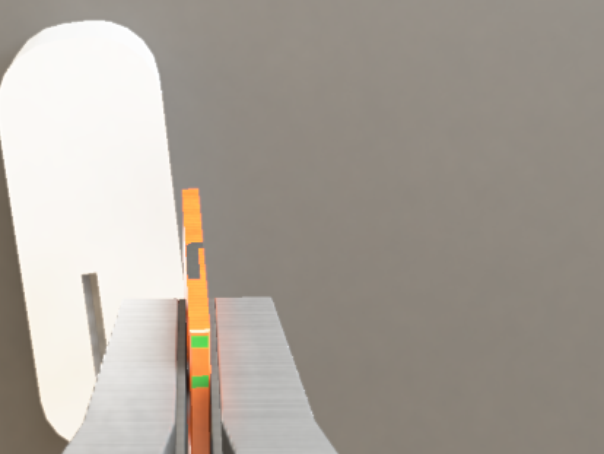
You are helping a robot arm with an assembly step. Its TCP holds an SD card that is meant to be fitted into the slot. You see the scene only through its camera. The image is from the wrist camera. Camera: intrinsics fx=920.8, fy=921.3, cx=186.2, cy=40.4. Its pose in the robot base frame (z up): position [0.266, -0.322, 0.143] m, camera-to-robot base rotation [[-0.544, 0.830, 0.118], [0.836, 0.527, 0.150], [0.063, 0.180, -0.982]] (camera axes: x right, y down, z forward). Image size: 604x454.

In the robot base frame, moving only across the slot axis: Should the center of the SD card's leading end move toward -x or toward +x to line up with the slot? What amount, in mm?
21.7 mm +x
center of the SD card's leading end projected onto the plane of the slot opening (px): (186, 237)

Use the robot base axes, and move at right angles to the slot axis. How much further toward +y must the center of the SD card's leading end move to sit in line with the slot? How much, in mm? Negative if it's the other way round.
-1.6

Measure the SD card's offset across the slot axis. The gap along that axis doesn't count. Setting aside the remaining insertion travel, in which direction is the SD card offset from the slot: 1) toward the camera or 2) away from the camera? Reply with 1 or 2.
1

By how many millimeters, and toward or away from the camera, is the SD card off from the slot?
17.0 mm toward the camera.
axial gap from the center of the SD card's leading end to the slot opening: 11.0 mm

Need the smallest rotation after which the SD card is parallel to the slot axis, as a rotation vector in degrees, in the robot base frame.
[2, -6, 0]
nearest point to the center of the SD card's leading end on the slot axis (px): (96, 388)
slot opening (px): (99, 348)

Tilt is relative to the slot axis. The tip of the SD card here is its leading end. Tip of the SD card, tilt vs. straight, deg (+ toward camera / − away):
6°
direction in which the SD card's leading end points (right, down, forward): [-0.03, -0.29, 0.96]

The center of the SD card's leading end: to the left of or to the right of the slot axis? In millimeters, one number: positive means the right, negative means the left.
13.5
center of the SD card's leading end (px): (191, 268)
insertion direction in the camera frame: [-0.06, -0.18, 0.98]

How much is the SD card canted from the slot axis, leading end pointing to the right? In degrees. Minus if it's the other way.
2

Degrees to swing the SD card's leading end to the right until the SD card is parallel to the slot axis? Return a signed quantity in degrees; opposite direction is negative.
-2

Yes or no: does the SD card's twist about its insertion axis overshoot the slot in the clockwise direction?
Yes

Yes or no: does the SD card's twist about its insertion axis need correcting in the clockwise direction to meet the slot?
No
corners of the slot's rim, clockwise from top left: (80, 274), (96, 272), (117, 419), (101, 421)
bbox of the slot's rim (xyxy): [80, 272, 117, 421]
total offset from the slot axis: 21.7 mm
